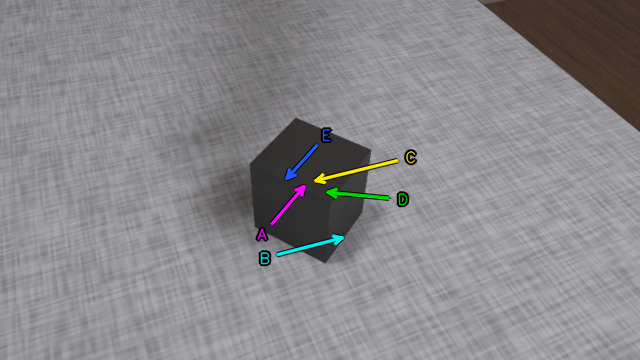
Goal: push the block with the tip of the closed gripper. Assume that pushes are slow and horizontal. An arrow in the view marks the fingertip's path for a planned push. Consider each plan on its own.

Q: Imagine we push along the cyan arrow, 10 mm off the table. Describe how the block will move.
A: It slides, and turns counterclockwise by about 40° (seen from above).

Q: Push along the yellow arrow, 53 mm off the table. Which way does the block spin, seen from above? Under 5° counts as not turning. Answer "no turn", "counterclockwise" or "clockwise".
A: clockwise
